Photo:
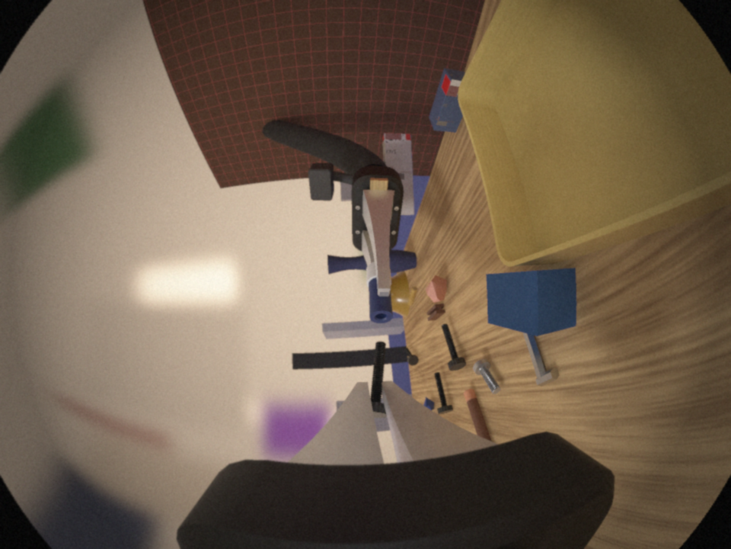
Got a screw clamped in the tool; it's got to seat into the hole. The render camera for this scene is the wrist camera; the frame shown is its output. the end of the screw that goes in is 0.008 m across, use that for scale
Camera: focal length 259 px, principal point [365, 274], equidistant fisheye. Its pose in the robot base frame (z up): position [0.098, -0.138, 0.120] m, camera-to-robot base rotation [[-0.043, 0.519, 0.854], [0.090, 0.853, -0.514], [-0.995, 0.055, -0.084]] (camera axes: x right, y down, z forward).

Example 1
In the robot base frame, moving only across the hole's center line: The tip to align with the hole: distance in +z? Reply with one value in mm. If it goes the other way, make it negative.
-1.4
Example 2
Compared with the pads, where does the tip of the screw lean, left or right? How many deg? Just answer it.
right, 8°
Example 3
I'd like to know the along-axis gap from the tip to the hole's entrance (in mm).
22.7 mm
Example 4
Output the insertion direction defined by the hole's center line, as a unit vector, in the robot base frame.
[0.19, -0.98, -0.08]
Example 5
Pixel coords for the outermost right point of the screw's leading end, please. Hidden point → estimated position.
[385, 343]
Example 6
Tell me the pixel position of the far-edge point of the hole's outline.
[381, 320]
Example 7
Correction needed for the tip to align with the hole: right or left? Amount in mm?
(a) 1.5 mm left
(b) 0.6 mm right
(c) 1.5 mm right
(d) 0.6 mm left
c
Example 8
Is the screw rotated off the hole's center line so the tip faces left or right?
right
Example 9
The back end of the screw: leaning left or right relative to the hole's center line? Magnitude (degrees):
left, 7°
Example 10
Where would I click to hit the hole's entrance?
[381, 317]
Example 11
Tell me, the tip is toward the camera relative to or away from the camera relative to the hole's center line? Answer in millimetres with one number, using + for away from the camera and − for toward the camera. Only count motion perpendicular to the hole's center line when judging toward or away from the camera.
+0.5
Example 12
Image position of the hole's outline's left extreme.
[375, 317]
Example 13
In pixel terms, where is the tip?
[380, 343]
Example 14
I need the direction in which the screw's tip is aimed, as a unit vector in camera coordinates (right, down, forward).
[0.10, -0.73, 0.68]
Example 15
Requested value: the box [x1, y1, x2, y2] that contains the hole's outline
[375, 314, 386, 320]
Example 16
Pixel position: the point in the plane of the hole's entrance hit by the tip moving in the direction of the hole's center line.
[379, 317]
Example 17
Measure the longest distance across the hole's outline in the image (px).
11 px
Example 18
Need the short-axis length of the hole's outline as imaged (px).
6 px
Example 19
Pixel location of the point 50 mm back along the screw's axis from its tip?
[374, 409]
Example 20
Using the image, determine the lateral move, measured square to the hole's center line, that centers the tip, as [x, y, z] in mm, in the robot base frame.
[-0.7, 0.0, -1.4]
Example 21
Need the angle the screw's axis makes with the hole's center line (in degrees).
7°
